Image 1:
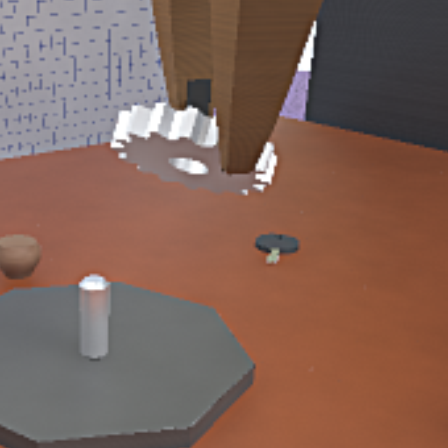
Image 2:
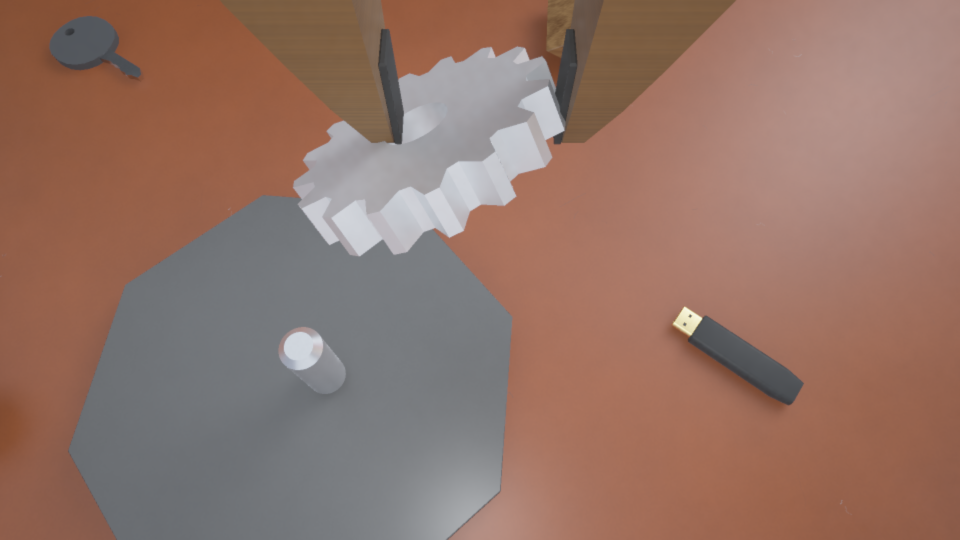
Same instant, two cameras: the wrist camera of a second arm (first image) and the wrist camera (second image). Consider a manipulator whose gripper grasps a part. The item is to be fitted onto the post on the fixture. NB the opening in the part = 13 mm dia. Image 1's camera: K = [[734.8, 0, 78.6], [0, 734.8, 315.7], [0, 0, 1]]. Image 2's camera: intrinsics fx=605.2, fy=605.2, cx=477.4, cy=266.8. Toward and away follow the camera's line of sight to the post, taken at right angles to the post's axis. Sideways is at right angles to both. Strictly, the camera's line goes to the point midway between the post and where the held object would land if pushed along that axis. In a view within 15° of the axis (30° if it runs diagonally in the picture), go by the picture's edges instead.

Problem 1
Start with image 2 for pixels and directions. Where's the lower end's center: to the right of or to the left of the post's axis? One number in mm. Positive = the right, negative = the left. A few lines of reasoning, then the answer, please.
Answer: Lower end at (436, 161), post at (298, 346)
Gap along the axis ≈ 52.5 mm
Pushed straight on, it lands at (448, 269)
Its miss has a component of 168.0 px to the right
Scale that way ≈ 3.86 px/mm
Offset = 168.0 / 3.86 = 43.5 mm
So: 43.5
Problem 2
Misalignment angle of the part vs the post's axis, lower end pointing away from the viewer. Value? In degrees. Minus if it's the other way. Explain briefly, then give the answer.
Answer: Lower end at (436, 161)
10 mm back along its center line: (412, 117)
If it were straight, that would be at (433, 129)
The difference has a component of 25.1 px away from the viewer
At about 4.72 px/mm, that's 25.1 / 4.72 = 5.3 mm
Its back end leans asin(5.3 / 10) = 32° that way, so its lower end points toward the viewer
So: -32
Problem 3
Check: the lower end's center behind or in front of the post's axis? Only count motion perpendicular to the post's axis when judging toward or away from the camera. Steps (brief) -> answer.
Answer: Image 2: lower end at (436, 161), post at (298, 346)
Image 1: lower end at (188, 165), post at (94, 279)
Let g be the gap along the axis, d the offset away from image 2's camera, and s the offset to the right in image 2
s ≈ 43.6 mm
In image 2 it looks 8.3 mm out along the axis: 0.39 g + 0.87 d - 0.32 s = 8.3
In image 1 it looks 35.7 mm out along the axis: 0.92 g + 0.26 d - 0.3 s = 35.7
Solving: g = 52.4 mm, d = 2.1 mm
So: behind
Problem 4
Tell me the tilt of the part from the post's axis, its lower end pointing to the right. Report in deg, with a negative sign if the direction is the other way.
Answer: 10
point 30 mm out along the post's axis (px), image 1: (93, 204)
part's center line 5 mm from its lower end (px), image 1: (192, 150)
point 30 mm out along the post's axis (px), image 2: (260, 306)
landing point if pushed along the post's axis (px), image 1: (180, 314)
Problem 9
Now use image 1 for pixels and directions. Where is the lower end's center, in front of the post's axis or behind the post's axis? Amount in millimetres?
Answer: 29.7 mm in front
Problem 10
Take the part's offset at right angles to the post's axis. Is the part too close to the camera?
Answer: Yes.
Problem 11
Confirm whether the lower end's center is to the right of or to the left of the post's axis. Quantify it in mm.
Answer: 31.9 mm right
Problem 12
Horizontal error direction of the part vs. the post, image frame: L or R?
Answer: R
